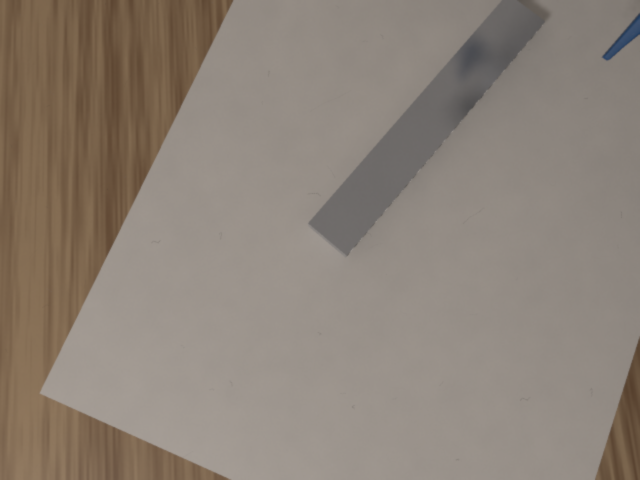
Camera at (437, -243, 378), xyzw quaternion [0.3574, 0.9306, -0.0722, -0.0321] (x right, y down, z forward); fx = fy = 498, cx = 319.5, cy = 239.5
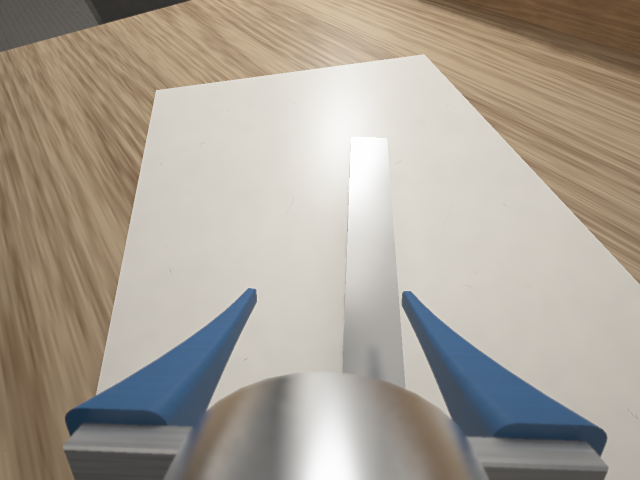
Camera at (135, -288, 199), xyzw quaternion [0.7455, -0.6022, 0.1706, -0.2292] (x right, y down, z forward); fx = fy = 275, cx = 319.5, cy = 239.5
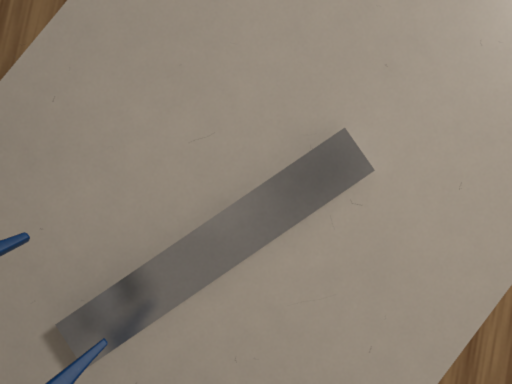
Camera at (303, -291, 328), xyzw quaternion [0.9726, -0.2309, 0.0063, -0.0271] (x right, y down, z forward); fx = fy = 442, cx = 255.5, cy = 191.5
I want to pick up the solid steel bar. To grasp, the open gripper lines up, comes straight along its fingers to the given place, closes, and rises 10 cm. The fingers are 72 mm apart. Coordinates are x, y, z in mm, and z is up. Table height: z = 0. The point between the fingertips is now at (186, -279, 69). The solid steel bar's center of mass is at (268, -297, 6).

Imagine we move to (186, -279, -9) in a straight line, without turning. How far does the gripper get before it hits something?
About 55 mm
